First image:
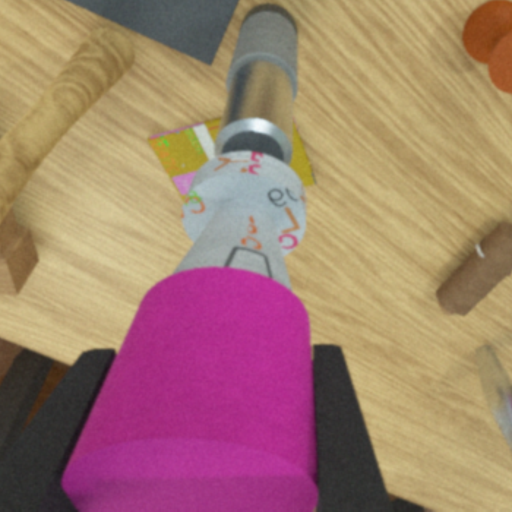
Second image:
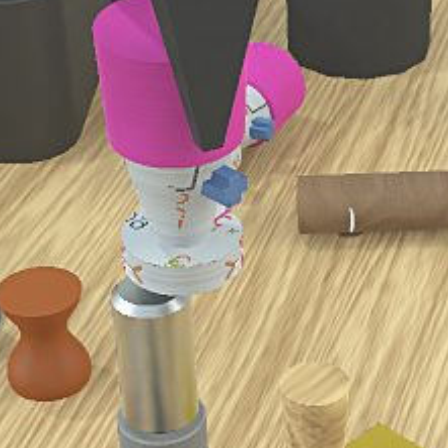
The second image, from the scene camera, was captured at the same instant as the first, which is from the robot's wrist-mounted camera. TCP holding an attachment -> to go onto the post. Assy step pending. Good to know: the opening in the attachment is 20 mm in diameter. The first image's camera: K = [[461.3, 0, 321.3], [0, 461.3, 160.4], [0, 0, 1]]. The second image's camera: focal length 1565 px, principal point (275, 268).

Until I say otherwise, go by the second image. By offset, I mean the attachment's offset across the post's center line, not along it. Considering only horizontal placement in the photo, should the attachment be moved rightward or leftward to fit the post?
It should be moved leftward.
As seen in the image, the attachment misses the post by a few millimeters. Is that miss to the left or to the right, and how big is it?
To the right, 8.4 mm
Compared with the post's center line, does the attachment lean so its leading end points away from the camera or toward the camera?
Away
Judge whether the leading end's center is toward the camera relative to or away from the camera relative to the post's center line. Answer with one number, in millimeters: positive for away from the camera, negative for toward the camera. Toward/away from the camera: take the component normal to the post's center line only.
2.1
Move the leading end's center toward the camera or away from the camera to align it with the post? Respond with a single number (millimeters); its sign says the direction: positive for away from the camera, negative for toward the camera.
-2.1
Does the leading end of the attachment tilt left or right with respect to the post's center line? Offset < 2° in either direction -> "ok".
ok
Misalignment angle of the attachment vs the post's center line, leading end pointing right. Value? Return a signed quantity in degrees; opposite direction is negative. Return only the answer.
-0.9
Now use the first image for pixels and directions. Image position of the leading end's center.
(248, 198)
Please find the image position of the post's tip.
(252, 157)
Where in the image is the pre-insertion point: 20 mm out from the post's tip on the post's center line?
(245, 210)
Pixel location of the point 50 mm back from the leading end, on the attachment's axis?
(211, 400)
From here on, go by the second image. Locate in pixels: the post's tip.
(149, 287)
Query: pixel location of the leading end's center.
(183, 260)
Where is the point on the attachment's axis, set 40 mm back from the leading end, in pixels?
(175, 116)
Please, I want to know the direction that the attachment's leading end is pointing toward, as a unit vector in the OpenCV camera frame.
[0.01, 0.80, 0.59]
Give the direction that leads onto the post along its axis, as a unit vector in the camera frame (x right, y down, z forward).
[0.03, 0.82, 0.57]
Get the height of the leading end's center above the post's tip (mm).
5.6 mm
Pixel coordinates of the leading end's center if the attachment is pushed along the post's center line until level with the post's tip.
(184, 279)
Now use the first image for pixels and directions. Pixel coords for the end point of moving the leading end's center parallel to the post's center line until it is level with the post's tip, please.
(250, 185)
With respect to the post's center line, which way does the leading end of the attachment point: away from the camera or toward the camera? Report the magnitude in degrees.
Toward, 0.5°
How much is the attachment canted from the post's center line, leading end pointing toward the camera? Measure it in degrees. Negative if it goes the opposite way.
0.5
